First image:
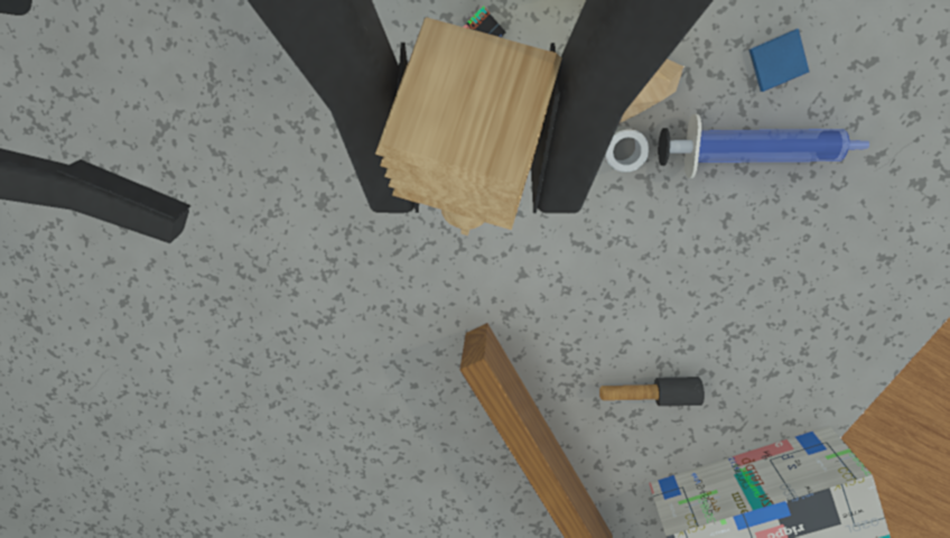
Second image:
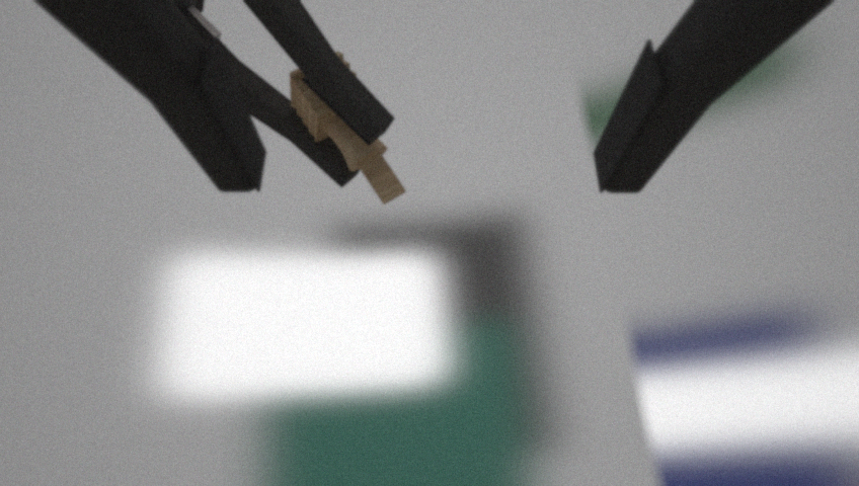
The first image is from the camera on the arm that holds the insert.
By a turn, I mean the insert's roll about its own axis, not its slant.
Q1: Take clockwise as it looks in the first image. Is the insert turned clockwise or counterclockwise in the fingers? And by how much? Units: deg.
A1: clockwise, 17°
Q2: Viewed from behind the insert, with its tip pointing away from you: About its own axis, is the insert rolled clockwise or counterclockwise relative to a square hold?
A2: clockwise
